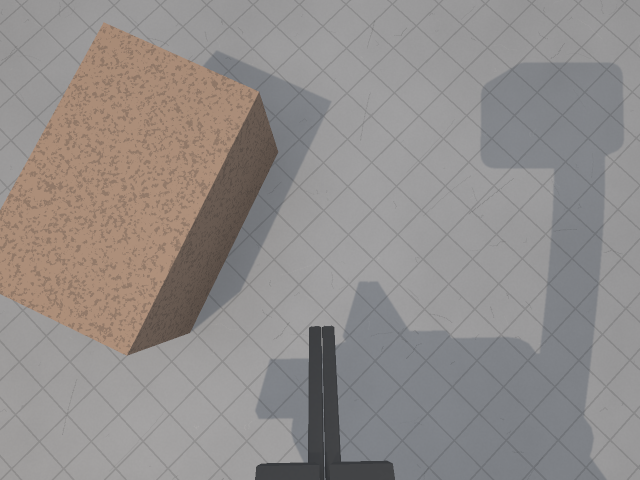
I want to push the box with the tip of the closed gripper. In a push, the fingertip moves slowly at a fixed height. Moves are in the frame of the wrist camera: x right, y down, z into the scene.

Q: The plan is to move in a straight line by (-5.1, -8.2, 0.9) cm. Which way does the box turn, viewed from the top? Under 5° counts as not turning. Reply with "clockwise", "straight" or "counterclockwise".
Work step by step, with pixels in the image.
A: The push goes from (322, 348) to (167, 93).
In the image, it goes mostly up.
The center of mass is at (153, 201). Projected to the push's height, it's at (143, 196).
The push's line passes right of the center of mass.
Pushing up, right of the center of mass, turns it counterclockwise.
Answer: counterclockwise

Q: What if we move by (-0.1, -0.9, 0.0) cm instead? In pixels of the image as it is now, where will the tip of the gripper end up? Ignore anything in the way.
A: (318, 320)

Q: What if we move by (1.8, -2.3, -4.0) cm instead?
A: (405, 286)

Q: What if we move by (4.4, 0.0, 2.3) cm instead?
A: (443, 331)

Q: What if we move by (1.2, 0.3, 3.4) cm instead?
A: (353, 332)

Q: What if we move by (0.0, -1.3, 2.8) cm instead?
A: (321, 295)
